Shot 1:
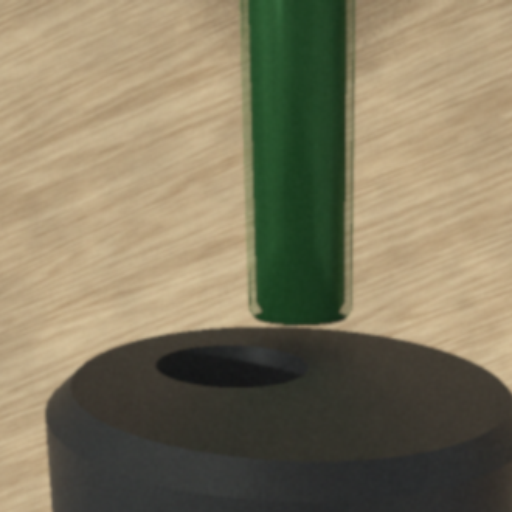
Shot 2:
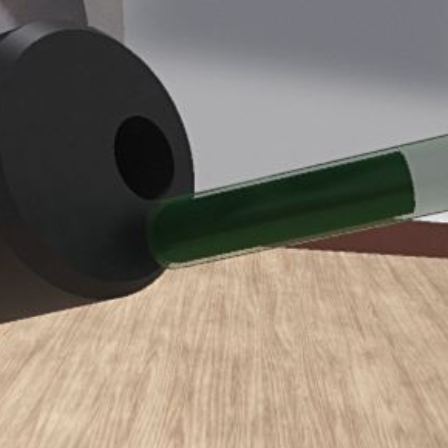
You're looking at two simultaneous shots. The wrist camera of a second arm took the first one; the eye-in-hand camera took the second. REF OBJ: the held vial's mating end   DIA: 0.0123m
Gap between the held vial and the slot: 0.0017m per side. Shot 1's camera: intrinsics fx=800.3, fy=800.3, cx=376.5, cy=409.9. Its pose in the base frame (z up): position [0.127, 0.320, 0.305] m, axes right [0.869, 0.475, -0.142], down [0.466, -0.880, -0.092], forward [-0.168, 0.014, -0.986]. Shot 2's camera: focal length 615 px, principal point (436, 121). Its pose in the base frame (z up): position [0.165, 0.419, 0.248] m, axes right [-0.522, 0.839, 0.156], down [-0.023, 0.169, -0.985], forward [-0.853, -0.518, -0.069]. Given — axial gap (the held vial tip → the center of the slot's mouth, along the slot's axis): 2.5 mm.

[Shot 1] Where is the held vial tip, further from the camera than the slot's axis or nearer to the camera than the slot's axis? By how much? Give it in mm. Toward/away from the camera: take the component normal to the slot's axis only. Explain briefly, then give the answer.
Shot 1: tip at (300, 316), slot at (233, 364)
Shot 2: tip at (166, 235), slot at (146, 157)
Let g be the gap along the axis, d the offset away from shot 1's camera, and s the offset to the right in shot 1
s ≈ 7.3 mm
In shot 1 it looks 5.9 mm out along the axis: 0.96 g + 0.28 d - 0.01 s = 5.9
In shot 2 it looks 14.0 mm across the axis (down is positive): 0.97 d + 0.23 s = 14.0
Solving: g = 2.5 mm, d = 12.7 mm
Answer: further, 12.7 mm
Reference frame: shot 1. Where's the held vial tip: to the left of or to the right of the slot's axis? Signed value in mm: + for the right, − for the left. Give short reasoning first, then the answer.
Tip at (300, 316), slot at (233, 364)
Gap along the axis ≈ 2.5 mm
Pushed straight in, it lands at (300, 337)
Its miss has a component of 65.7 px to the right
Scale that way ≈ 9.01 px/mm
Offset = 65.7 / 9.01 = 7.3 mm
Answer: 7.3
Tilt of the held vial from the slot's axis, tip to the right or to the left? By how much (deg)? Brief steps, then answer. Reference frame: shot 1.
Tip at (300, 316)
30 mm back along its center line: (298, 41)
If it were straight, that would be at (311, 40)
The difference has a component of 12.8 px to the left
At about 9.4 px/mm, that's 12.8 / 9.4 = 1.4 mm
Its tail end leans asin(1.4 / 30) = 3° that way, so its tip points to the right
Answer: right, 3°
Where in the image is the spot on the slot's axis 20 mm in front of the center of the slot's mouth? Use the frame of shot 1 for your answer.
(235, 164)
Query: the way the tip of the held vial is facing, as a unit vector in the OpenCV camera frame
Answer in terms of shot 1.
[-0.02, 0.95, 0.31]
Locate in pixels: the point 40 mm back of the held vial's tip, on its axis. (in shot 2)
(384, 186)
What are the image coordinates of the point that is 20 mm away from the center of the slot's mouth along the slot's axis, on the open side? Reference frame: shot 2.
(244, 131)
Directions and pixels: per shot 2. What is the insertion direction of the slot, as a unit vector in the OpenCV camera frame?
[-0.95, 0.24, 0.20]
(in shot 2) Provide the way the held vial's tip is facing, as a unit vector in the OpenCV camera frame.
[-0.96, 0.23, 0.14]
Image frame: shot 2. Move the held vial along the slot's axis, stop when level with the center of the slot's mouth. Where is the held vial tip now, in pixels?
(154, 238)
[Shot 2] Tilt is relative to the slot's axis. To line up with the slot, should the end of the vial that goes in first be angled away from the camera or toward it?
away
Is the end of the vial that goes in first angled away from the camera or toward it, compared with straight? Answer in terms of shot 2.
toward
